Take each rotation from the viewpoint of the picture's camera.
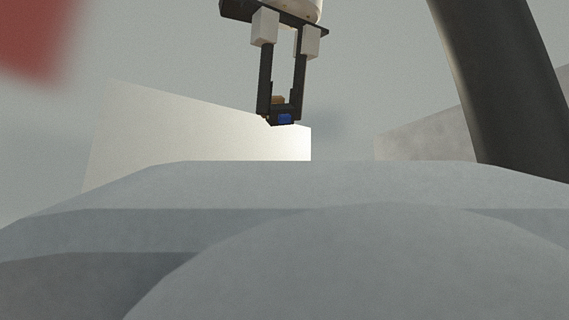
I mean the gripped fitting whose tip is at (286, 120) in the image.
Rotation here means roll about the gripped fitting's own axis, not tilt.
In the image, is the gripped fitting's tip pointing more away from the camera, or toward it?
Toward
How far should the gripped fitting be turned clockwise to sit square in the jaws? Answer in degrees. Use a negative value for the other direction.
14
